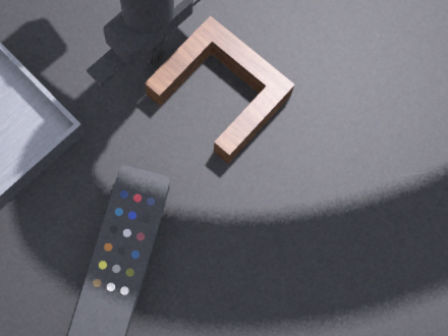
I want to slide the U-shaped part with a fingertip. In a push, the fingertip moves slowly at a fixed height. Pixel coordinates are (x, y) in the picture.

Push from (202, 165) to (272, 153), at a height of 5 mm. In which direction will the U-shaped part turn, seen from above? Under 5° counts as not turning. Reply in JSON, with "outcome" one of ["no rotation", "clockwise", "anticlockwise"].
{"outcome": "anticlockwise"}

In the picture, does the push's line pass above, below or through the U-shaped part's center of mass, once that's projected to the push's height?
Below it

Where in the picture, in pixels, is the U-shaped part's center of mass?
(226, 82)

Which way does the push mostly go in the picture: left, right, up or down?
right
